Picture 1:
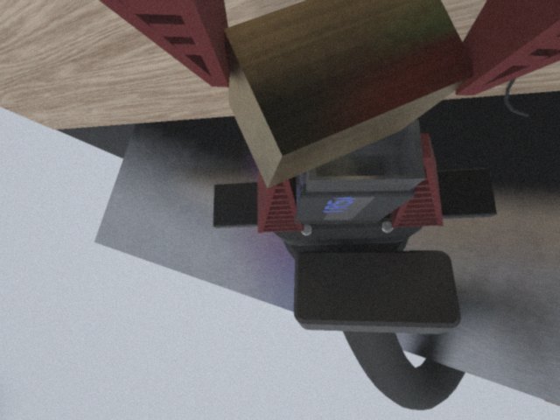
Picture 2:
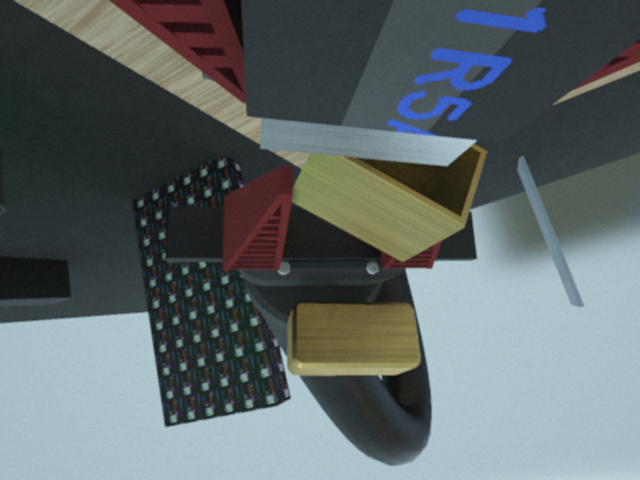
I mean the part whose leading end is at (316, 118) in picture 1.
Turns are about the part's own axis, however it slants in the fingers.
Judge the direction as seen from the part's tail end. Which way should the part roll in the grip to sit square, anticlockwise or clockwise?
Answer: Clockwise
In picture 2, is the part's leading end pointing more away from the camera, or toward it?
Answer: Toward
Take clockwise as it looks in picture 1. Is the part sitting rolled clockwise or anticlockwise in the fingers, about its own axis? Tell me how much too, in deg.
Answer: 27° anticlockwise
